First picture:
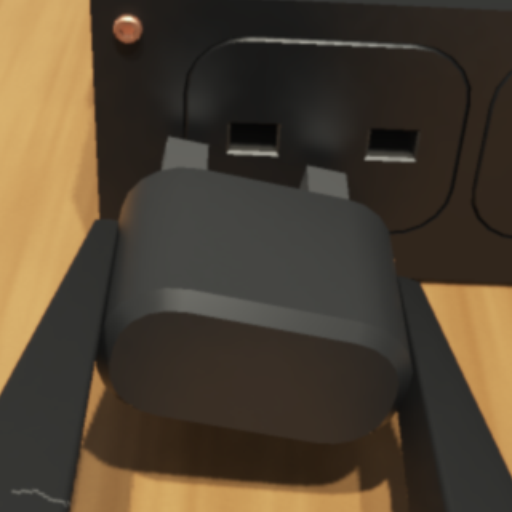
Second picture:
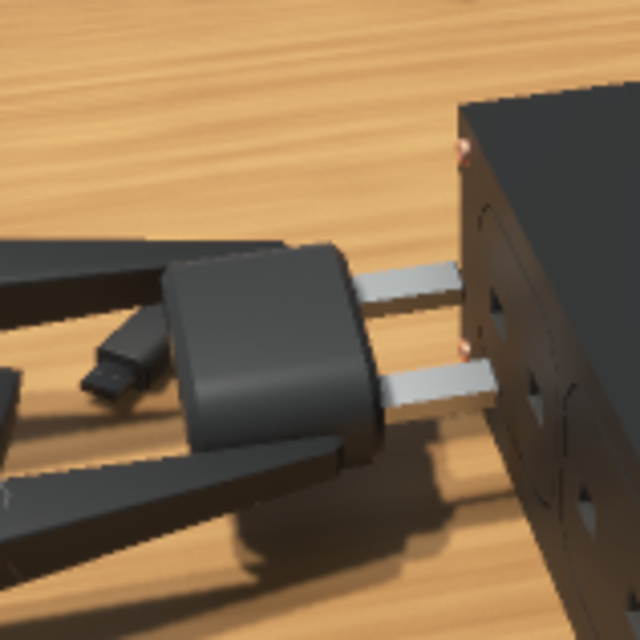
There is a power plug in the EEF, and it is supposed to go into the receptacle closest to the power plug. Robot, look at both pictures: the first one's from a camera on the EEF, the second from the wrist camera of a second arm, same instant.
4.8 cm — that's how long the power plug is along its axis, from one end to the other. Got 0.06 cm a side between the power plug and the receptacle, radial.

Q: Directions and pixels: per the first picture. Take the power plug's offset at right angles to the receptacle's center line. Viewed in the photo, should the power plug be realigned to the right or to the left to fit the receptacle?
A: Right
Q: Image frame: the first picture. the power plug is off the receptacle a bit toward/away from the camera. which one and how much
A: away, 1.4 mm
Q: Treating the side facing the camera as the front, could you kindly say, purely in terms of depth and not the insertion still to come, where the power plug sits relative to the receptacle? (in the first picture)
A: Behind it
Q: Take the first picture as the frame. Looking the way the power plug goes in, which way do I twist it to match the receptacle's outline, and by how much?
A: Counterclockwise, 11°
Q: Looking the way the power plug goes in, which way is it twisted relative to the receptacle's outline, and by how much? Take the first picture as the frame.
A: Clockwise, 11°
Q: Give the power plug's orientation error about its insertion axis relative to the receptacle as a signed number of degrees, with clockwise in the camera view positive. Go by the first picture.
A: 11°
